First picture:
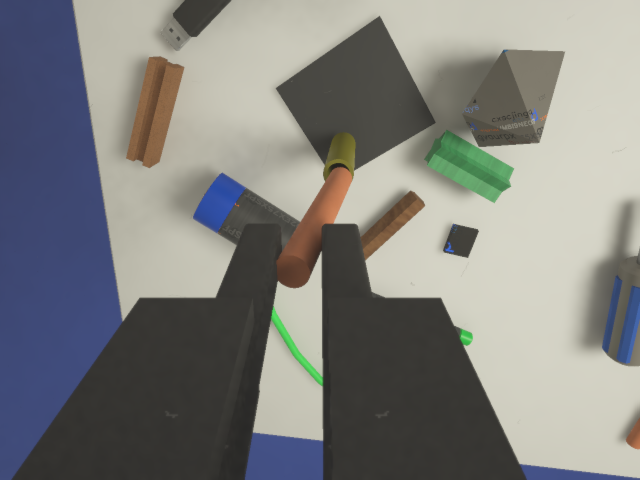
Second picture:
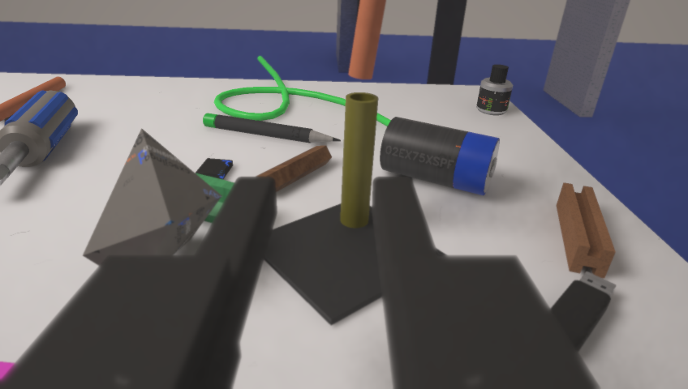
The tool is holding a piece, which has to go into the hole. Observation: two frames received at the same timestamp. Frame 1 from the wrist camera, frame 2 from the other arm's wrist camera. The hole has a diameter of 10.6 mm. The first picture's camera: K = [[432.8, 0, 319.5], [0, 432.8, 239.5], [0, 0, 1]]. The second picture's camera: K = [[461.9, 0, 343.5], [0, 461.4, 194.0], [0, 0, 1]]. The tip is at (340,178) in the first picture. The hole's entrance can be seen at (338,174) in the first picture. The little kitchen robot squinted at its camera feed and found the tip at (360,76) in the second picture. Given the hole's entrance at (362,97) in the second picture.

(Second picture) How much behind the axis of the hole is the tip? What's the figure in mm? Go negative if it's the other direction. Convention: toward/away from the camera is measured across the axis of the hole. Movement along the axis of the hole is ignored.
-1.1
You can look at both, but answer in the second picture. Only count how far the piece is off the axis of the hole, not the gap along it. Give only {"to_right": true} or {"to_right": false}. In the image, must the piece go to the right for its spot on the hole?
{"to_right": true}
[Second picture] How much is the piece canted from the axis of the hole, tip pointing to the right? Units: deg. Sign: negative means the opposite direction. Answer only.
-6
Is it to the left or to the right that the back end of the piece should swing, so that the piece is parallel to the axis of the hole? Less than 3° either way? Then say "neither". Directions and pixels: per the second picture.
left
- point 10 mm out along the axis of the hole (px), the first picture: (337,180)
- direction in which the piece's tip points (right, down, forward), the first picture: [0.20, -0.42, 0.88]
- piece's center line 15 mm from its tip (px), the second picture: (366,39)
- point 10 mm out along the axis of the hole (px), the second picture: (363,74)
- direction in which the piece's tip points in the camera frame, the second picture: [-0.15, 0.87, 0.47]
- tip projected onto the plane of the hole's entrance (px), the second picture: (359,97)
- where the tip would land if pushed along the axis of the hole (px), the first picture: (341,172)
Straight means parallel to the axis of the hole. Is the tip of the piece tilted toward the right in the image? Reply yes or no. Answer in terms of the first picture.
yes
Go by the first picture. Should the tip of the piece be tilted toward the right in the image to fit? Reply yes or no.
no
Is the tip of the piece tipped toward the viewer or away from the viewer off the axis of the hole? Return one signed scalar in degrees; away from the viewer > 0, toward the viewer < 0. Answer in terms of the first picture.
-2
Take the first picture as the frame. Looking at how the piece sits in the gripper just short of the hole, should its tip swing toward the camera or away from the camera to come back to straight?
Its tip should swing 2° away from the camera.
